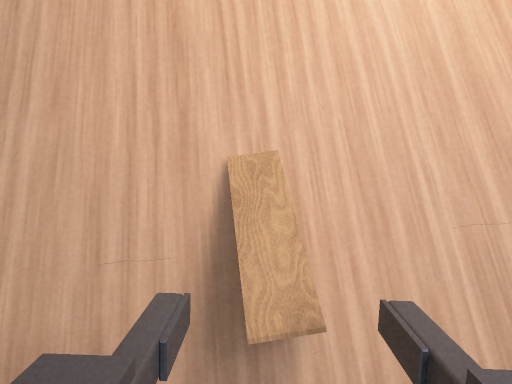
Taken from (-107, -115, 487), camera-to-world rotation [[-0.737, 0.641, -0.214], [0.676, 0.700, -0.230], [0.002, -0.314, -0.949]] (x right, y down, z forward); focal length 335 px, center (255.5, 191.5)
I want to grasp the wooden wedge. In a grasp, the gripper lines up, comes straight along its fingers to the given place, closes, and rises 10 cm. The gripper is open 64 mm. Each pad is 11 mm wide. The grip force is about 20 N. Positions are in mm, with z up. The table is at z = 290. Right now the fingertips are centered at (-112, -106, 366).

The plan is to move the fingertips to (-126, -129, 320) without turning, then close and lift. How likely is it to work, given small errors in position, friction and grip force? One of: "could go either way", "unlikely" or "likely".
likely
